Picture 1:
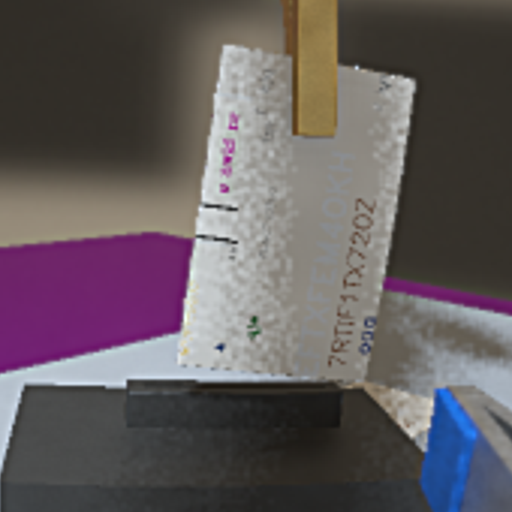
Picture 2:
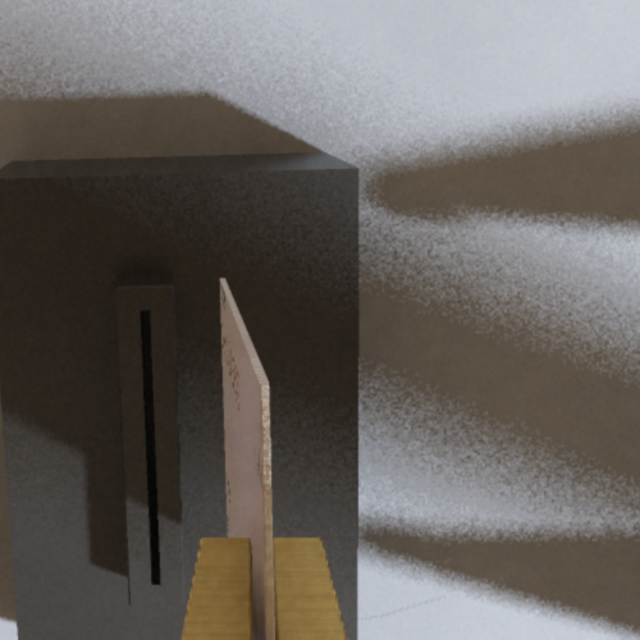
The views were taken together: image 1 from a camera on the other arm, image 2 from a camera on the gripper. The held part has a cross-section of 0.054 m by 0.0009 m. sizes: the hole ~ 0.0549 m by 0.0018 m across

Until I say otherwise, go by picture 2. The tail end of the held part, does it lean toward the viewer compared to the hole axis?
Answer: yes
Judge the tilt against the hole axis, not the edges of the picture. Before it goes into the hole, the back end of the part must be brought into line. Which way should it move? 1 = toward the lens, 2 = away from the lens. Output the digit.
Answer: 2
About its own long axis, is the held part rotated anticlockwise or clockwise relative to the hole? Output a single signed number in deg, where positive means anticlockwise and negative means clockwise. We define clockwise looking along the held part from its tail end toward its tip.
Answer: 0
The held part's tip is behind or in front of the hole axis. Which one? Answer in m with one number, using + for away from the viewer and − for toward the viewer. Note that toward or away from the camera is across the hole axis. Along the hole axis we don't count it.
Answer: -0.0064
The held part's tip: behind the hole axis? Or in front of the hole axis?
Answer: in front
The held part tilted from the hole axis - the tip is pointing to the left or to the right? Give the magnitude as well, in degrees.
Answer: right, 1 deg
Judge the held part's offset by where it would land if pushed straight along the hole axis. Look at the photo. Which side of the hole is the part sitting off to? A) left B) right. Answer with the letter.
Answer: B
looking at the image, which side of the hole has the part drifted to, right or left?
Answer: right
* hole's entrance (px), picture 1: (235, 386)
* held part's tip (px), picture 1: (272, 374)
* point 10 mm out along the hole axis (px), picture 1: (238, 354)
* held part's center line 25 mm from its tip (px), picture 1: (288, 286)
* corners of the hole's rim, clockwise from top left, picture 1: (144, 384), (322, 385), (324, 387), (144, 386)
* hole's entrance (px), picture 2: (150, 451)
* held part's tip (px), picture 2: (226, 427)
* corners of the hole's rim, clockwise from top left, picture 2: (140, 313), (150, 312), (160, 582), (151, 582)
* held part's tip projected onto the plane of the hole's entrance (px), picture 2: (223, 410)
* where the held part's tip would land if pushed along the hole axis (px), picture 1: (270, 403)
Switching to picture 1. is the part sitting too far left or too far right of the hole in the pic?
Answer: too far right
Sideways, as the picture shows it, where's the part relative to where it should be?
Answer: Too far right
